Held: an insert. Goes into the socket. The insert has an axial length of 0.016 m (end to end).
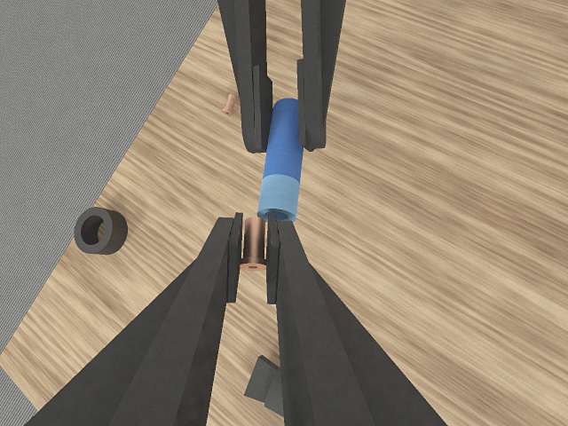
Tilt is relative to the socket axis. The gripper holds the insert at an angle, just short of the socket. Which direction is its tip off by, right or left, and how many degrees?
Left, 6 degrees
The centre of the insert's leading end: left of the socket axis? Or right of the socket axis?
Left
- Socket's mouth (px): (276, 217)
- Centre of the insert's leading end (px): (255, 221)
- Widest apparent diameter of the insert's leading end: 20 px
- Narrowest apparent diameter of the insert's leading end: 8 px
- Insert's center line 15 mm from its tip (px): (253, 263)
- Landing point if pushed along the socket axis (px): (256, 215)
